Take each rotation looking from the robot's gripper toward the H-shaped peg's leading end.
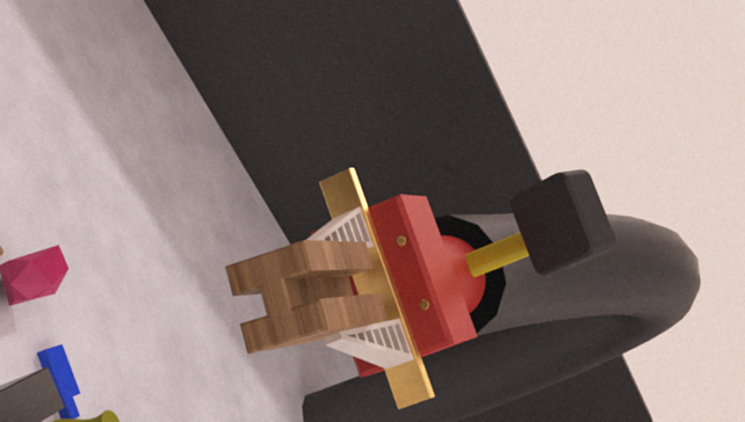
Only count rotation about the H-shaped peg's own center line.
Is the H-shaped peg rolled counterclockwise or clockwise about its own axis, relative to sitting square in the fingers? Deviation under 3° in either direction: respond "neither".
counterclockwise
